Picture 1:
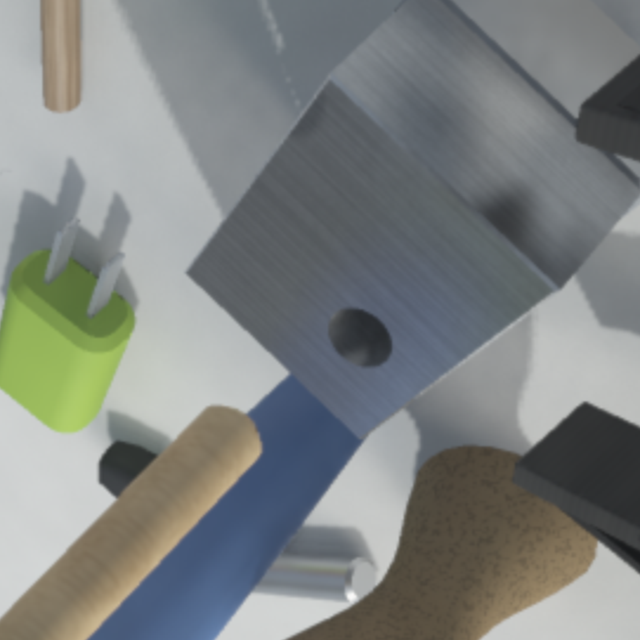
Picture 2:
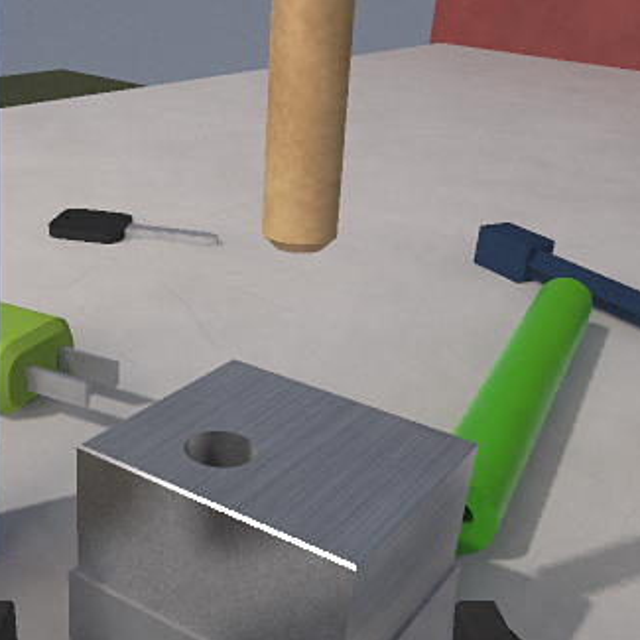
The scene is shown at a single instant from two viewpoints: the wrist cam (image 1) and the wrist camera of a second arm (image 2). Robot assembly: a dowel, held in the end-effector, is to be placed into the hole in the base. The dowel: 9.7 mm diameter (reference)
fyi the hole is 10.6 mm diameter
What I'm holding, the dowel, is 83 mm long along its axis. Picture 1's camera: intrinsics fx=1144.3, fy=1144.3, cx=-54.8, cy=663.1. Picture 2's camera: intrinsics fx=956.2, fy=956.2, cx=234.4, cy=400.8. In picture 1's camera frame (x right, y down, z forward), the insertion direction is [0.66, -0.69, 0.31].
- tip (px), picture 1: (238, 425)
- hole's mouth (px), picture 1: (359, 338)
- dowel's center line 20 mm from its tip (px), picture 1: (145, 522)
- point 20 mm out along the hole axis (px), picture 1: (283, 420)
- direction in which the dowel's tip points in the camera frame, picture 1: [0.68, -0.69, 0.26]
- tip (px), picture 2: (298, 246)
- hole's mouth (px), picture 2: (220, 448)
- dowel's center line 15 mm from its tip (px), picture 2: (305, 127)
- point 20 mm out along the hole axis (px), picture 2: (228, 320)
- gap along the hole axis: 31.1 mm
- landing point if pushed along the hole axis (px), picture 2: (277, 452)
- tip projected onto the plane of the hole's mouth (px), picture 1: (363, 291)
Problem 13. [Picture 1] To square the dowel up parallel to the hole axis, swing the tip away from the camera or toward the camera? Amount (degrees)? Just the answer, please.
2.8° away
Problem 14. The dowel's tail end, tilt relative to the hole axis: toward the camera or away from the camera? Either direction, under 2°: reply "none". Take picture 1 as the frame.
away
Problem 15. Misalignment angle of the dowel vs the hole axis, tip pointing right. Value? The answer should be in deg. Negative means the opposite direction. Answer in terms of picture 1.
0.8
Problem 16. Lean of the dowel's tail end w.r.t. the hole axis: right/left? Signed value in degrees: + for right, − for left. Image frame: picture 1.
-0.8
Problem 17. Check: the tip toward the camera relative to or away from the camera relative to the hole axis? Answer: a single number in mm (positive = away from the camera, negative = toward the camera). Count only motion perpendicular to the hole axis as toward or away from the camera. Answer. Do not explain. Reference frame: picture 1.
-7.2
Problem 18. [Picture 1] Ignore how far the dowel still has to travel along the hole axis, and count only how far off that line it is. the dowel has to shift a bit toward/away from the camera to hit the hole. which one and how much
away, 7.2 mm
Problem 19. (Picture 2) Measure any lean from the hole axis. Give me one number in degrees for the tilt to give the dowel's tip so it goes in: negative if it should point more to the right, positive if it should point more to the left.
+2.1°
